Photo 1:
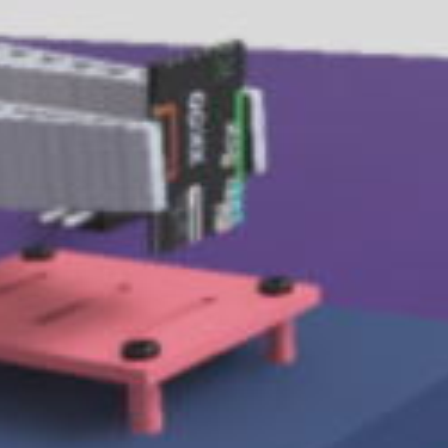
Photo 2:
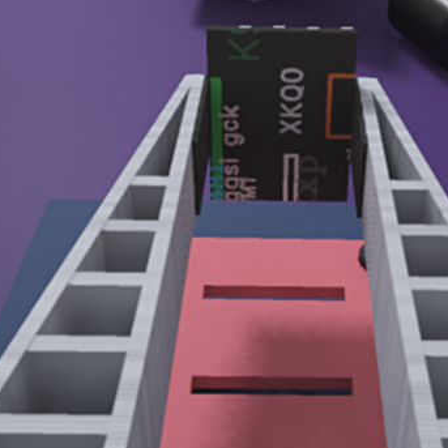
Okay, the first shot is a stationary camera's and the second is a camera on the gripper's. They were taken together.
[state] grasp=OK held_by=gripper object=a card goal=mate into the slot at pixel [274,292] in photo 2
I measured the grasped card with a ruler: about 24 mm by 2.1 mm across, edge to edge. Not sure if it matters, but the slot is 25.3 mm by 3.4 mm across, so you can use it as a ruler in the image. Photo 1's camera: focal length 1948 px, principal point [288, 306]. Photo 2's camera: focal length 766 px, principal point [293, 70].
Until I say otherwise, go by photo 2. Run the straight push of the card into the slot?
No. Swing the card's top 5.2 degrees nearer to the camera, pivoting on its leading end. Move the card 0.6 mm to the left and 7.6 mm nearer to the camera. Then push it straight in.
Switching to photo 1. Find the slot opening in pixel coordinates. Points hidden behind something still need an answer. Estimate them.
[169, 317]
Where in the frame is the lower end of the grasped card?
[196, 238]
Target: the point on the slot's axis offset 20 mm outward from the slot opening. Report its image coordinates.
[160, 205]
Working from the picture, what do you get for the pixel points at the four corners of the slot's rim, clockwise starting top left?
[115, 336], [204, 296], [219, 298], [131, 339]
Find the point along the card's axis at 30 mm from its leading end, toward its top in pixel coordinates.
[197, 63]
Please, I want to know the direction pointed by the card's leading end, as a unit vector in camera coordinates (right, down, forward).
[-0.02, 0.94, 0.34]
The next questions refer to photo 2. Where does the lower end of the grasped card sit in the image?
[279, 198]
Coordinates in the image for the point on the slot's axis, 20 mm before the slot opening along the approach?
[275, 204]
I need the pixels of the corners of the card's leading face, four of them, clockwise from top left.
[211, 193], [346, 196], [347, 202], [210, 200]
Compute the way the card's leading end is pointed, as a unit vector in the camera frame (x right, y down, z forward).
[-0.02, 0.91, 0.41]
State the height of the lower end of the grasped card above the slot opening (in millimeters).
15.2 mm
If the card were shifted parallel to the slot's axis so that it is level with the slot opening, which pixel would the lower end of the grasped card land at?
[277, 262]
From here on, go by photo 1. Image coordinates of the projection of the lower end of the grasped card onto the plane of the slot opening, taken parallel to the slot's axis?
[202, 323]
